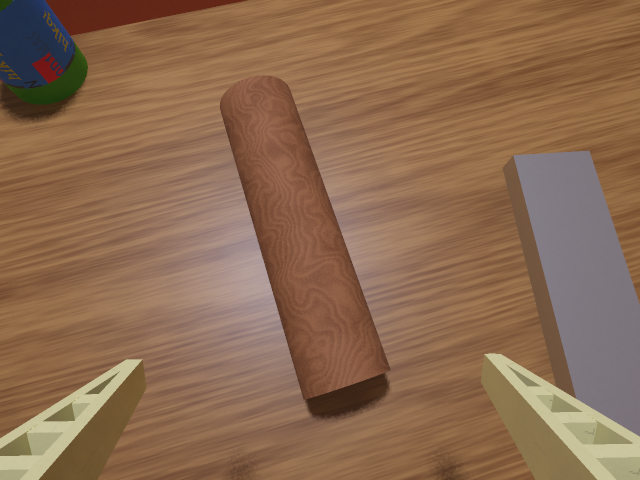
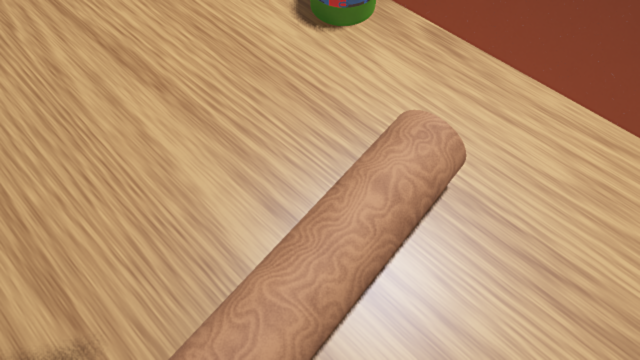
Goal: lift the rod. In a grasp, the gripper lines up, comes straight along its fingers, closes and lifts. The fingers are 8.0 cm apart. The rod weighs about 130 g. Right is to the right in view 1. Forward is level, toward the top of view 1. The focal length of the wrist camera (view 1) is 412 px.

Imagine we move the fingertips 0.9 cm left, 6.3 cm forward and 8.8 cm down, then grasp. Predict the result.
It's held firmly, and lifts cleanly.

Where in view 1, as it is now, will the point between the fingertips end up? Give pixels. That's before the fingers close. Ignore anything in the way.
[295, 240]

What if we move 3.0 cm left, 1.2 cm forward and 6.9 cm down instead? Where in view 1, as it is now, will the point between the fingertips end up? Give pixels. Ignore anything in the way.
[239, 344]

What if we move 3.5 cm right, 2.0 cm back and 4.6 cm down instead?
[420, 437]

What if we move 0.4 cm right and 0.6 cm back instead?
[330, 398]

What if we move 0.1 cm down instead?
[314, 371]
